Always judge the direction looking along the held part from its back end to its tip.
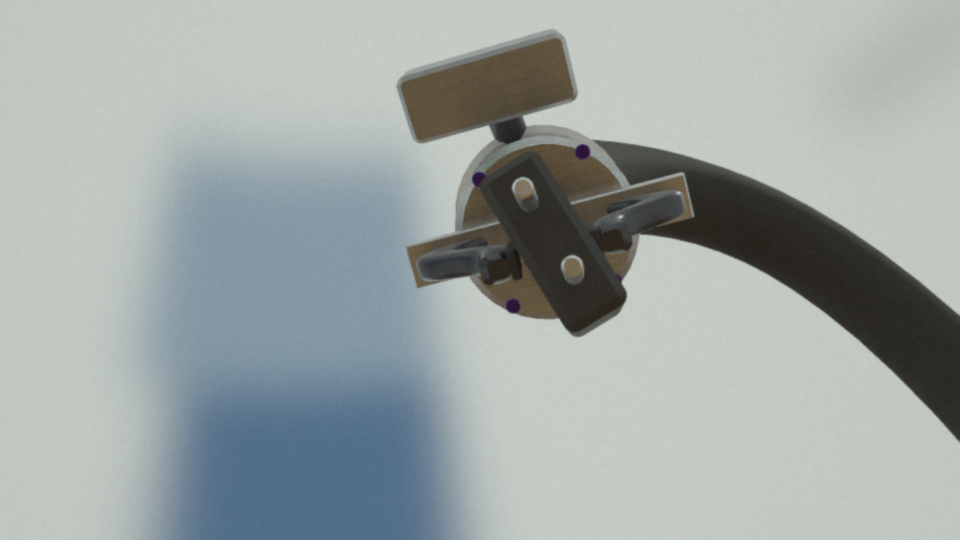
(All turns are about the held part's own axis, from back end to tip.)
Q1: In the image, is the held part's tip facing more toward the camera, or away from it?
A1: Toward
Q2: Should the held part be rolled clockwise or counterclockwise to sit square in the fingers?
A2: Counterclockwise
